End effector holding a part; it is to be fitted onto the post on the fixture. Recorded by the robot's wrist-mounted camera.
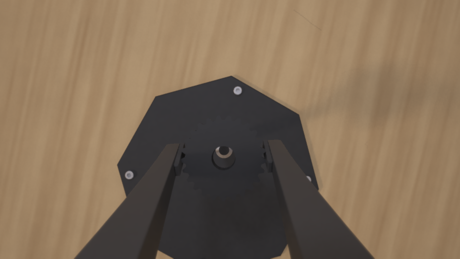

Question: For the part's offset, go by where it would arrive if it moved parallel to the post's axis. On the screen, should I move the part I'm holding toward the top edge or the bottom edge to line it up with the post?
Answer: top
